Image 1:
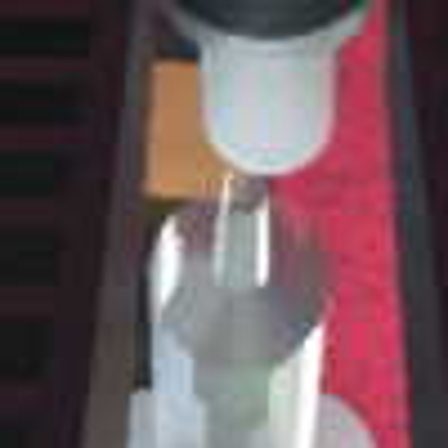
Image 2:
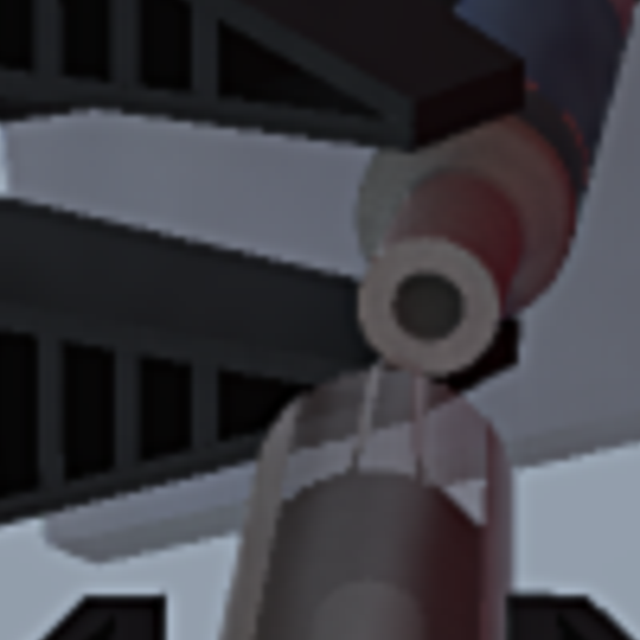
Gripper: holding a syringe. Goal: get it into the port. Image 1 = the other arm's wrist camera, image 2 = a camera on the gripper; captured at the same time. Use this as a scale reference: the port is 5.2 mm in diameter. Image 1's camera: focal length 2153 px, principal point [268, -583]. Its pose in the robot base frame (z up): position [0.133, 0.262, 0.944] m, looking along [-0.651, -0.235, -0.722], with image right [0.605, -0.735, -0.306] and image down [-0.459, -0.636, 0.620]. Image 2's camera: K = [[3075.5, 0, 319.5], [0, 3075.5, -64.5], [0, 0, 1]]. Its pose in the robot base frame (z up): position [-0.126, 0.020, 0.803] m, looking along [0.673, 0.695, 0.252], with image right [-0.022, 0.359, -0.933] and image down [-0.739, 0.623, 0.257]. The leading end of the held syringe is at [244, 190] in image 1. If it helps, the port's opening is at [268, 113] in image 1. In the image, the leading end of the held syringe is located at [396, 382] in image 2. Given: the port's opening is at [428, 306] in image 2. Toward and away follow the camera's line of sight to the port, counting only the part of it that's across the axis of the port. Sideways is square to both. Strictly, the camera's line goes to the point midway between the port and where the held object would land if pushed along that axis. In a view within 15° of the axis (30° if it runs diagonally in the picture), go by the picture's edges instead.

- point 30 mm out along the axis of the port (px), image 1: [268, 285]
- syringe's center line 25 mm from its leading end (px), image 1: [239, 297]
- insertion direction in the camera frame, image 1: [0.00, -0.72, -0.69]
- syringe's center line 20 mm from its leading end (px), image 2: [383, 497]
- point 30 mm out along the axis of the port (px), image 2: [368, 452]
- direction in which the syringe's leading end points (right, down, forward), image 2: [0.06, -0.21, 0.98]
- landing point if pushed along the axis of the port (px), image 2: [417, 332]
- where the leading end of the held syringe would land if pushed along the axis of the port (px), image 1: [243, 122]
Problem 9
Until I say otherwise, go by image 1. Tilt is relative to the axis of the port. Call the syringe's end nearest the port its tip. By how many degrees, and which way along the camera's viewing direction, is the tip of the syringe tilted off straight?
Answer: 5° toward the camera
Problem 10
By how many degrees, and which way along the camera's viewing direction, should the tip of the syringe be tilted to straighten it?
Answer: 5° away from the camera
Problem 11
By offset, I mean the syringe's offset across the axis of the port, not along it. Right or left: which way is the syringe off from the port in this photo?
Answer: It's off to the left.
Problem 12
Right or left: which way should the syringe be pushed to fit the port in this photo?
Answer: It should be pushed to the right.
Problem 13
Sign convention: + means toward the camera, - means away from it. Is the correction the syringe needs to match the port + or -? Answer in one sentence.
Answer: The correction is -.
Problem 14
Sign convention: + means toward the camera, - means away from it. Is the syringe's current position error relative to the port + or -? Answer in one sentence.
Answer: The error is +.
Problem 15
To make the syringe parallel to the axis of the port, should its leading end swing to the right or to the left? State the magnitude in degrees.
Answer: 1° left
